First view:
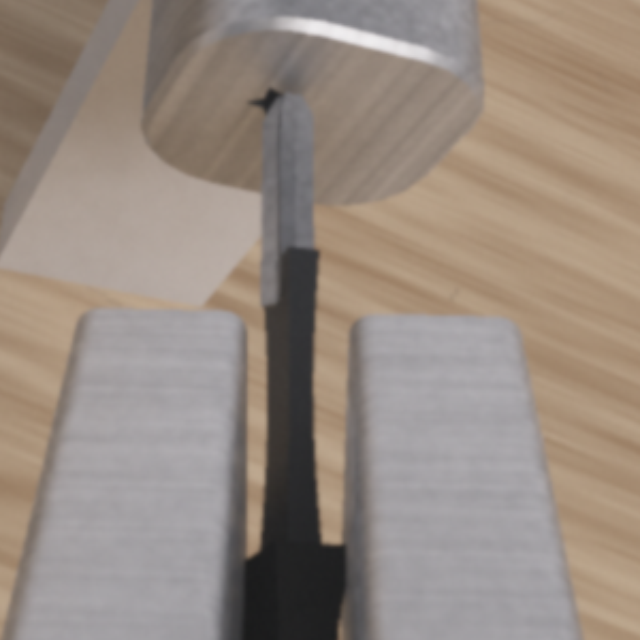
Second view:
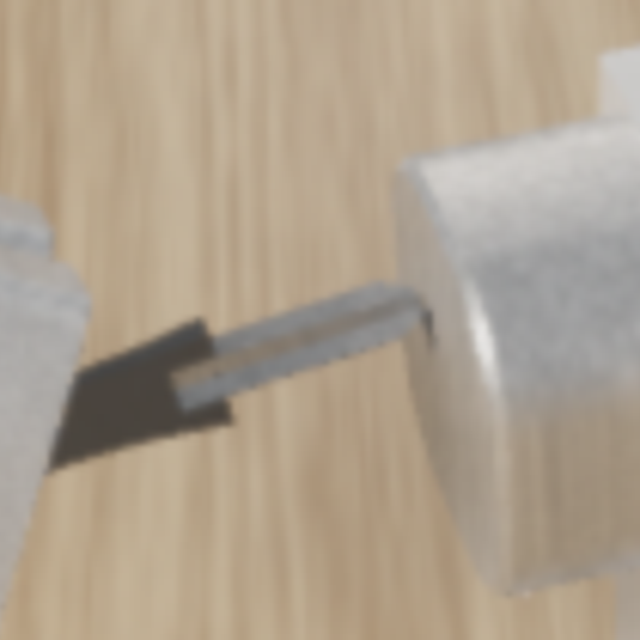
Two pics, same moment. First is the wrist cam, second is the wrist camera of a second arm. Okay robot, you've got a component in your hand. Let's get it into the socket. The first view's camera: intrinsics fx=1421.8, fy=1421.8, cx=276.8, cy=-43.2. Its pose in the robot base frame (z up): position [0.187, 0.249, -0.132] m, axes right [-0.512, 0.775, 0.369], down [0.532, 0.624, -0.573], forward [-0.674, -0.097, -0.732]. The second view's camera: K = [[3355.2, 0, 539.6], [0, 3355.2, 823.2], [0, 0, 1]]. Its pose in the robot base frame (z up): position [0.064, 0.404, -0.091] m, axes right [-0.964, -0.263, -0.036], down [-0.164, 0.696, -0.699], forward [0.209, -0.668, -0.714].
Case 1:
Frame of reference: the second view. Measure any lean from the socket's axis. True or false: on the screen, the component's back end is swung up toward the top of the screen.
False
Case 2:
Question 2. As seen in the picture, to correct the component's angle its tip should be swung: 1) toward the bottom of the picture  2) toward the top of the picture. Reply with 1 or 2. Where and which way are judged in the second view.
1
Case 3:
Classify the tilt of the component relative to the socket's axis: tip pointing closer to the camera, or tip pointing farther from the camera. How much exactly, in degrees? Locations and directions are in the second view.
1° closer
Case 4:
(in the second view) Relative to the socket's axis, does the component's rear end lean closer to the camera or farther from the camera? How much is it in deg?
1° farther
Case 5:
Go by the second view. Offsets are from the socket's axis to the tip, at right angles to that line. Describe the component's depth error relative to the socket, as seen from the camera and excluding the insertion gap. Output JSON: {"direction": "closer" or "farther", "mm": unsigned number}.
{"direction": "closer", "mm": 1.4}
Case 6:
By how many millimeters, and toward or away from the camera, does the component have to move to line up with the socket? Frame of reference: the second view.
1.4 mm away from the camera.
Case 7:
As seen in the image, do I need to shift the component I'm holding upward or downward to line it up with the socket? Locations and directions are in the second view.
downward
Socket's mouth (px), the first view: [277, 103]
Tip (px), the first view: [290, 97]
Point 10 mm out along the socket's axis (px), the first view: [273, 221]
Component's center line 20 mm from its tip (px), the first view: [290, 363]
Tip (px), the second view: [419, 303]
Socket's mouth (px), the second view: [427, 323]
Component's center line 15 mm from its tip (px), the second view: [188, 380]
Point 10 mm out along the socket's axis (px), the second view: [271, 356]
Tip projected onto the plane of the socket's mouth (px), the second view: [427, 301]
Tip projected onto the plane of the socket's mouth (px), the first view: [290, 92]
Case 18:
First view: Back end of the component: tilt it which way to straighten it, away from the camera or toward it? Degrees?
Toward the camera, 6°
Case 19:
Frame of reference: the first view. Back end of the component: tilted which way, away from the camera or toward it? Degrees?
Away from the camera, 6°
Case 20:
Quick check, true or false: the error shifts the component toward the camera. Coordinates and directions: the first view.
True
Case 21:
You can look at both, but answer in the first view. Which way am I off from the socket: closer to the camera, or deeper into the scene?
Closer to the camera.
